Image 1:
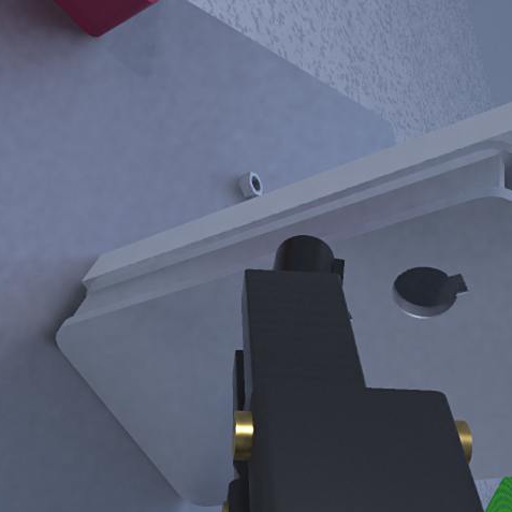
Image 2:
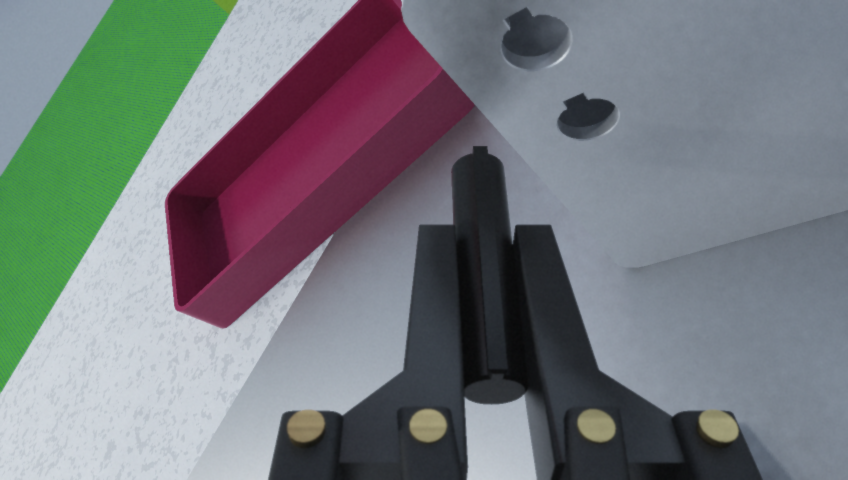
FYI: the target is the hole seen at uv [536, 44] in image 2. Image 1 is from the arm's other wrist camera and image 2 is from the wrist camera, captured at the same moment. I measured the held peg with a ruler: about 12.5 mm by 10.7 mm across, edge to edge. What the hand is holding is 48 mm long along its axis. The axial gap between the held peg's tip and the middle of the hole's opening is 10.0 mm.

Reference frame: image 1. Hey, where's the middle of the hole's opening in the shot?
(424, 293)
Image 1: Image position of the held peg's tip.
(304, 257)
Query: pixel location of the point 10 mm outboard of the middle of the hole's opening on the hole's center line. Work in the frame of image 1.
(419, 325)
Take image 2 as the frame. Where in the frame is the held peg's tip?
(477, 169)
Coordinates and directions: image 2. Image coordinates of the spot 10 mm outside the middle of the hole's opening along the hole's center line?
(541, 85)
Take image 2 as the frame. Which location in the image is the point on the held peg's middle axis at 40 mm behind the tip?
(490, 346)
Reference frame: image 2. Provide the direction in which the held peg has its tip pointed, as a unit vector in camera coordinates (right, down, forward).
[0.00, -0.80, 0.60]
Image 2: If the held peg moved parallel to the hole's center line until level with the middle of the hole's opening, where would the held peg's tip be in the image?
(475, 132)
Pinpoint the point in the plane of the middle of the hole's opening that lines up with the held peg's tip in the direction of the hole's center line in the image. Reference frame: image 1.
(315, 228)
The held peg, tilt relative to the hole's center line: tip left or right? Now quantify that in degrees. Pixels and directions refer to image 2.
Left, 1°
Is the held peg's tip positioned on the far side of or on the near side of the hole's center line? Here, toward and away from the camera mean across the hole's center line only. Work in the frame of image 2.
Far side
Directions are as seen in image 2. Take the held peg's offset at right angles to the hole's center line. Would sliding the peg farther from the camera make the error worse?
Yes
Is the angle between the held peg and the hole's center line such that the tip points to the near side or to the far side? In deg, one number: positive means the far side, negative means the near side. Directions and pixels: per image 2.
6
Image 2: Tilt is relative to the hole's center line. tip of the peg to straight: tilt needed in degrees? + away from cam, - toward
-6°
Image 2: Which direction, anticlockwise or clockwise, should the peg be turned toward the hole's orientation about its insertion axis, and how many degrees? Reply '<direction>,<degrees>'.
anticlockwise,35
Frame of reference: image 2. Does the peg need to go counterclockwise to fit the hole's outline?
Yes
